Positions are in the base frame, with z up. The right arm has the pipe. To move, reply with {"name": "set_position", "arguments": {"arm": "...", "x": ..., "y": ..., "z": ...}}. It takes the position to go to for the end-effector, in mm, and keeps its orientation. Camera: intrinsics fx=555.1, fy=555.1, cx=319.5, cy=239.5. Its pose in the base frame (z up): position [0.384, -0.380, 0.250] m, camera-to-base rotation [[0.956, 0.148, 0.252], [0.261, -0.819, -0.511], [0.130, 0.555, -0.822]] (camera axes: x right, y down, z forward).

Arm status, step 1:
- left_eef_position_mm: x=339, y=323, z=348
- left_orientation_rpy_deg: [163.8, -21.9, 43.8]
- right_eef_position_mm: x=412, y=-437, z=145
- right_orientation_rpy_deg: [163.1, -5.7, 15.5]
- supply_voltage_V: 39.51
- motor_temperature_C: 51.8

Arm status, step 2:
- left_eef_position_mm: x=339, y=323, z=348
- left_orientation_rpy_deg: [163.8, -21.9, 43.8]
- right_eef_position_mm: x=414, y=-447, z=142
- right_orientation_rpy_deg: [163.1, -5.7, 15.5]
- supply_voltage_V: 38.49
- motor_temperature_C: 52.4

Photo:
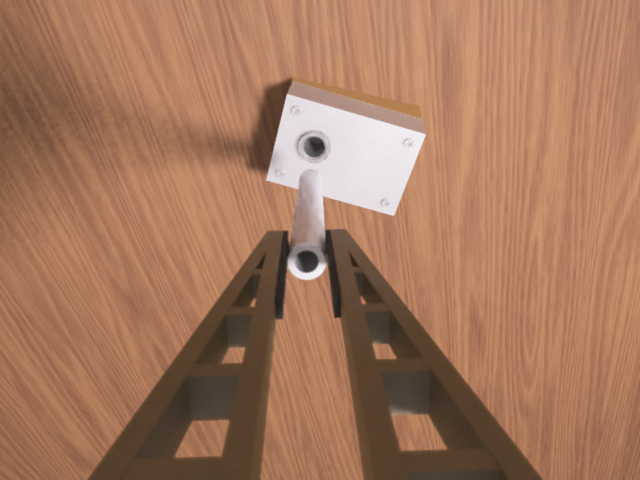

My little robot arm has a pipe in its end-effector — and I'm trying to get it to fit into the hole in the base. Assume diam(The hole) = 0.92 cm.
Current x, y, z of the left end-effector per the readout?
x=339, y=323, z=348

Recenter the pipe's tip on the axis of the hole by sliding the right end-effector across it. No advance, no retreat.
{"name": "set_position", "arguments": {"arm": "right", "x": 413, "y": -448, "z": 142}}
